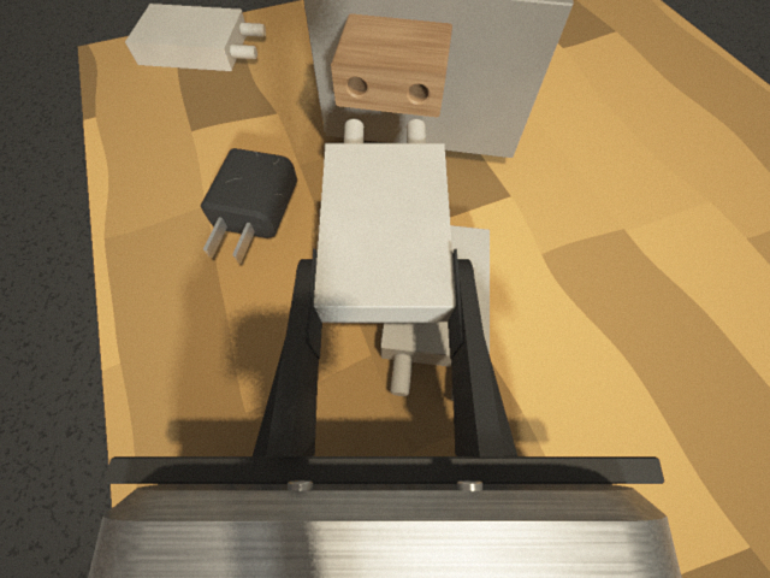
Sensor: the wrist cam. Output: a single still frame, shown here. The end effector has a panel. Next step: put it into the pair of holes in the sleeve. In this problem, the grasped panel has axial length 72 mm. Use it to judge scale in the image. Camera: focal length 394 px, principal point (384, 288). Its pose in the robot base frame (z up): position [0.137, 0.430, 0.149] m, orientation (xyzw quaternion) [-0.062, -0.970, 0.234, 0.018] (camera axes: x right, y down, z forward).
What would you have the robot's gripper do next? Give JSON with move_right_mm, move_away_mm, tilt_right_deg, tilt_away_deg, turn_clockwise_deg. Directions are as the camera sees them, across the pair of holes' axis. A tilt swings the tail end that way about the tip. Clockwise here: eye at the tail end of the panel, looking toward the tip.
{"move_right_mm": -1.9, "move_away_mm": -6.4, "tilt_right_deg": -10, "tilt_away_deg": -3, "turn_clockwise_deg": 0}

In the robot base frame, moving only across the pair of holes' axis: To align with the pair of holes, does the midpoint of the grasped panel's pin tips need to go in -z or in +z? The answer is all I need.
+z

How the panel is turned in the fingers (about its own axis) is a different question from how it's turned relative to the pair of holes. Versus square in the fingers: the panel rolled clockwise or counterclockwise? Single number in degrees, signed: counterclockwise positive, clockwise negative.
0

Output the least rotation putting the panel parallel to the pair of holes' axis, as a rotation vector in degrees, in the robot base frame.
[4, -1, -9]

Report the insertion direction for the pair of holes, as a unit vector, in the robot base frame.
[-0.28, -0.96, 0.00]

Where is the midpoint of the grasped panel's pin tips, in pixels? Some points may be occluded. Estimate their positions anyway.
(384, 125)

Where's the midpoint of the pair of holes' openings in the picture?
(387, 90)

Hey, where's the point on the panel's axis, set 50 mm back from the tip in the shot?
(384, 249)

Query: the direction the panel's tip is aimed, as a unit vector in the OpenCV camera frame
[0.00, -0.92, 0.38]

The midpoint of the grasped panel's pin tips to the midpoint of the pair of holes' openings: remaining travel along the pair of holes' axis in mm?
9.5 mm

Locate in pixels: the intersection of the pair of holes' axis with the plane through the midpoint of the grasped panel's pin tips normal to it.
(383, 109)

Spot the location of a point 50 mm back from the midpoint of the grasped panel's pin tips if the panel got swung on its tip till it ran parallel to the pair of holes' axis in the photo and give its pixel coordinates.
(358, 240)

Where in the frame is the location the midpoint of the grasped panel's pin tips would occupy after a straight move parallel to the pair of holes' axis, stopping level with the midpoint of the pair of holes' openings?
(389, 107)
